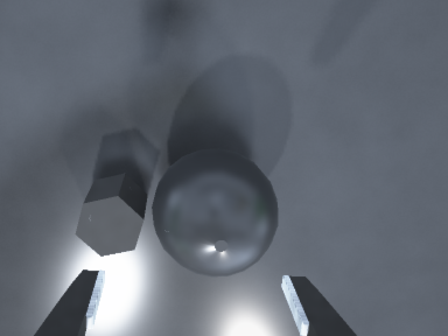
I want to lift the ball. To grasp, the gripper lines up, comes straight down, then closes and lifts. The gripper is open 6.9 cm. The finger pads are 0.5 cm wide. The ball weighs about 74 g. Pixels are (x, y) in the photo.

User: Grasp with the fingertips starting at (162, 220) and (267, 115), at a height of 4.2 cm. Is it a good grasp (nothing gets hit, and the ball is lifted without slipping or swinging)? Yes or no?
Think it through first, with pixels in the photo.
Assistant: Way in: a finger hits the ball at (165, 233).
Answer: No
